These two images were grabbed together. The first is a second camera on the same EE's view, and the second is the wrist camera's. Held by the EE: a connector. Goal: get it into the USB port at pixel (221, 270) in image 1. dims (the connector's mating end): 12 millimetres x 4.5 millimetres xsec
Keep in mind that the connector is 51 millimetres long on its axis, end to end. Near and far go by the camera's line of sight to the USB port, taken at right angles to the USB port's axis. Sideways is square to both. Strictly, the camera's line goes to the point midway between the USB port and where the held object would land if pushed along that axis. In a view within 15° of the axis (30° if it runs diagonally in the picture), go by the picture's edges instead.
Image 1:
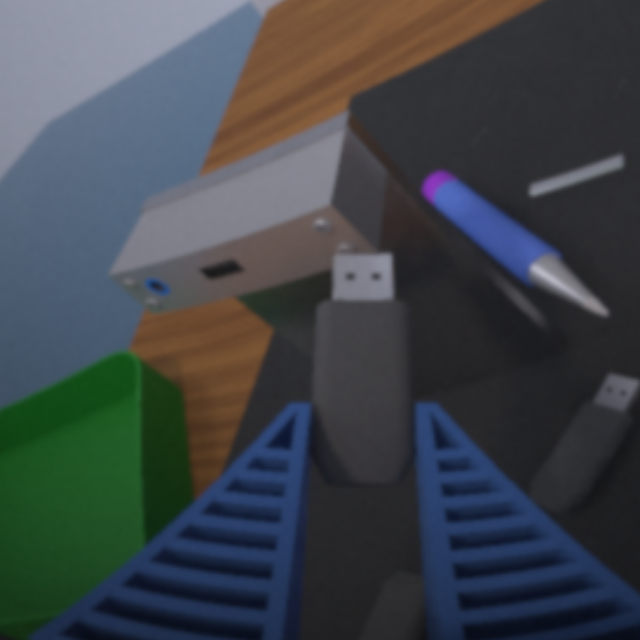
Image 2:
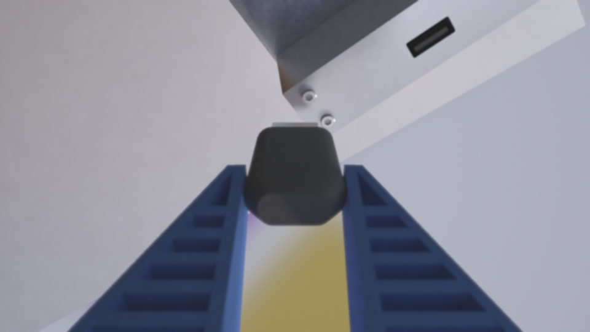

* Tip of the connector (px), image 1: [363, 258]
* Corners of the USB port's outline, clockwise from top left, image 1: [197, 269], [233, 258], [246, 270], [210, 280]
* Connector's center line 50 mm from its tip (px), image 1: [363, 480]
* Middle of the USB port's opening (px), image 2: [430, 37]
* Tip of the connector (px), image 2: [295, 130]
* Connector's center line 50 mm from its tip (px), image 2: [295, 207]
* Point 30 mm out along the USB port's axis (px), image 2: [475, 83]
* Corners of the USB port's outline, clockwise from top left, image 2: [405, 44], [448, 15], [456, 31], [413, 58]
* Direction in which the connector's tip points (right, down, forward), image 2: [0.00, -0.33, 0.94]
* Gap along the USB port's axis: 8.1 mm
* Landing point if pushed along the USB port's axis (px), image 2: [292, 116]
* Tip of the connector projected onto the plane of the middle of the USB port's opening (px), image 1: [366, 232]
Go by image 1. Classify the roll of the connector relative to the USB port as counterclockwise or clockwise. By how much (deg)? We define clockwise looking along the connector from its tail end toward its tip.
Clockwise, 35 deg
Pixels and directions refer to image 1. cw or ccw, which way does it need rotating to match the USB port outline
ccw
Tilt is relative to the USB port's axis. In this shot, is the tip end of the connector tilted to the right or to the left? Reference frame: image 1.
It's tilted to the left.
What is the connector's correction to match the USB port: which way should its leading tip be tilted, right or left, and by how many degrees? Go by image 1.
Right, 8 degrees
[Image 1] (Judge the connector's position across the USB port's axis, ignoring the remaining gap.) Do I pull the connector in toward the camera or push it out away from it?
Push it out away from the camera, 28.6 mm.
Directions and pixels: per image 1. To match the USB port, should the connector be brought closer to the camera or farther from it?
Farther
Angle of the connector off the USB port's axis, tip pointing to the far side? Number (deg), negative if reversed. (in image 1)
-12
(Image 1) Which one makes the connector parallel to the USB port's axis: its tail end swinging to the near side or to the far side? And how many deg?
Near side, 12 deg
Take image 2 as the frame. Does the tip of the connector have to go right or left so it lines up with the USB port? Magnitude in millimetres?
Right, 41.9 mm
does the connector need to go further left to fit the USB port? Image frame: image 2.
no
